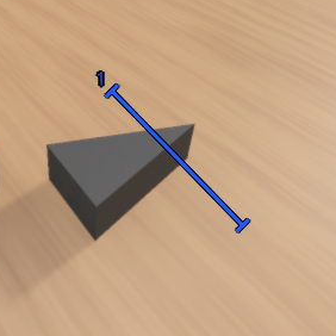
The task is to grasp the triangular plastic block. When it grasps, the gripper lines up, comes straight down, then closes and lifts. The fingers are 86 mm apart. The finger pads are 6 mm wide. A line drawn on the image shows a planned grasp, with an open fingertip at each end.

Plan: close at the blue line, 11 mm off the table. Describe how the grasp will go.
It's held firmly, and lifts cleanly.
